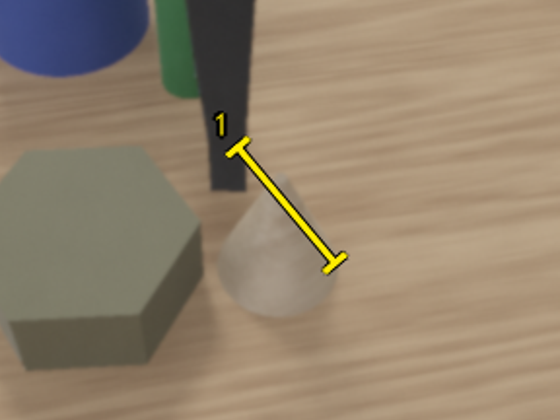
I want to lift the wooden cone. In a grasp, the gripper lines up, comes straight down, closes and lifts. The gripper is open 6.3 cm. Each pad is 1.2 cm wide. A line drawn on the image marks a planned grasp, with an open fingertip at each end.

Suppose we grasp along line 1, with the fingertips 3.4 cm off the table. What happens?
It's held firmly, and lifts cleanly.
